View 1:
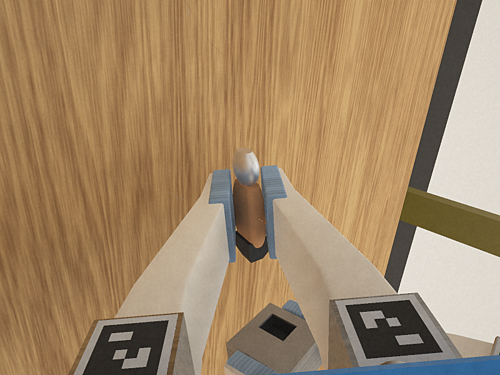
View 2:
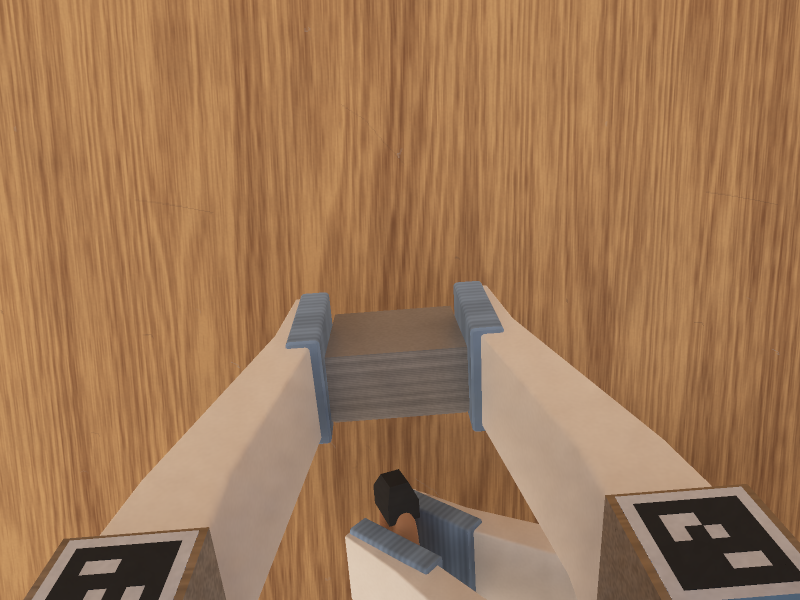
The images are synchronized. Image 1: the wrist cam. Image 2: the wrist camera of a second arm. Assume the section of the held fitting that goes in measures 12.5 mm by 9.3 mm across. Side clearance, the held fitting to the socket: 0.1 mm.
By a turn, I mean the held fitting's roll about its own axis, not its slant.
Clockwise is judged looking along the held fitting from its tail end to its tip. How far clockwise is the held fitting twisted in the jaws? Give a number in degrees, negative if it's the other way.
-28

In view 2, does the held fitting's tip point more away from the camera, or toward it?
Toward

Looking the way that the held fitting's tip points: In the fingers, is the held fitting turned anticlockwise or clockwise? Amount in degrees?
28 deg anticlockwise
